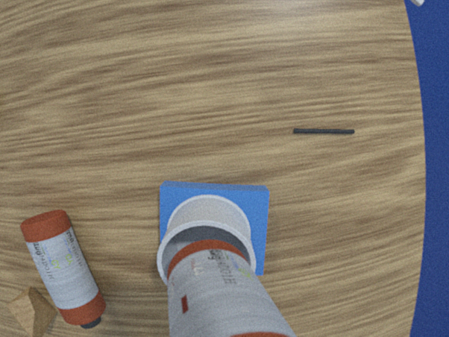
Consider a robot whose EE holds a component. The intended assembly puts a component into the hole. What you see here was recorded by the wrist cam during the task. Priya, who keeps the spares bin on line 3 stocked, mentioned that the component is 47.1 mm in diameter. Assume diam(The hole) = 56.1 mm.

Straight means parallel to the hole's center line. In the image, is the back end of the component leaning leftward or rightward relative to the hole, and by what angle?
Rightward, 10°

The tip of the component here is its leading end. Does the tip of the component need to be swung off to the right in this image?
Yes.

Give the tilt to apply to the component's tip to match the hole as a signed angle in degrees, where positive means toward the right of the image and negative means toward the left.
+10°

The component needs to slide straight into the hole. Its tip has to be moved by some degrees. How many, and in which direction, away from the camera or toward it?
2 degrees, toward the camera.

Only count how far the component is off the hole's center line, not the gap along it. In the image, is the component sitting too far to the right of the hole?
Yes

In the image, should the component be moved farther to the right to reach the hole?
No

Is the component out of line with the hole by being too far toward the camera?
Yes

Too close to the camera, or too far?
Too close.

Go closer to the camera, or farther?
Farther.
